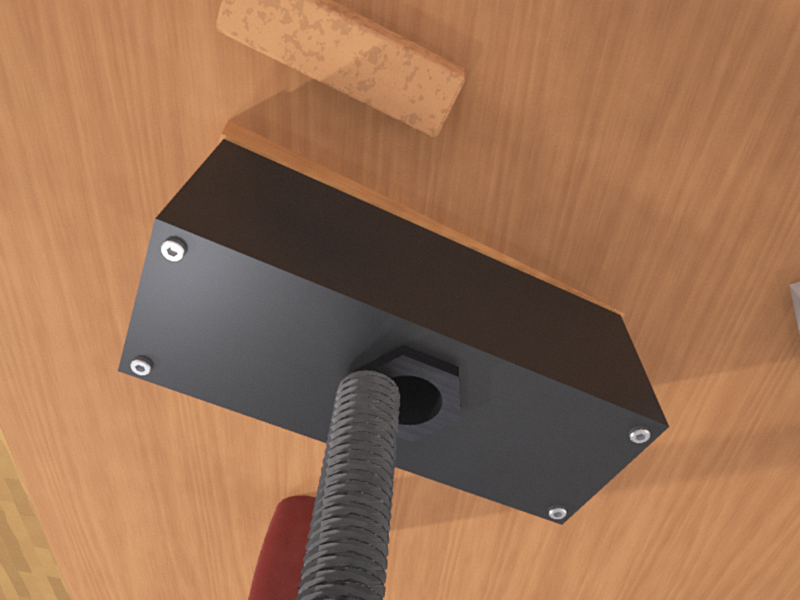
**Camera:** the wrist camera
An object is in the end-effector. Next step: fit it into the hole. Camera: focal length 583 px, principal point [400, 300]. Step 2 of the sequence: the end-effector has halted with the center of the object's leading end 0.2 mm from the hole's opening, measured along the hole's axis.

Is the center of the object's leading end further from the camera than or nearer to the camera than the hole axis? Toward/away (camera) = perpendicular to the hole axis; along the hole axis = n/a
Nearer
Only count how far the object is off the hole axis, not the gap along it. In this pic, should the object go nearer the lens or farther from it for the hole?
Farther
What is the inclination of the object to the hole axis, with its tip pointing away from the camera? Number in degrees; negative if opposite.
0
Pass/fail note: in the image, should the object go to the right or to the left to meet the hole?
To the right
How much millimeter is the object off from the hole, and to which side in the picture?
10.0 mm to the left
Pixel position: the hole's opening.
[407, 401]
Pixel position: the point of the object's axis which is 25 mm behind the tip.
[357, 474]
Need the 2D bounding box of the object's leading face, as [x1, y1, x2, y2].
[339, 370, 397, 412]
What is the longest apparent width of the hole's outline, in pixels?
69
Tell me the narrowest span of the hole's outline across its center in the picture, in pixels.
50
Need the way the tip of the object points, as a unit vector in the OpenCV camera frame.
[0.05, -0.57, 0.82]
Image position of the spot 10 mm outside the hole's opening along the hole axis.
[406, 431]
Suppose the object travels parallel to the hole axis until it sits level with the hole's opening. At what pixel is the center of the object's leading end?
[368, 392]
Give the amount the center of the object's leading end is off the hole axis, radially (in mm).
10.1
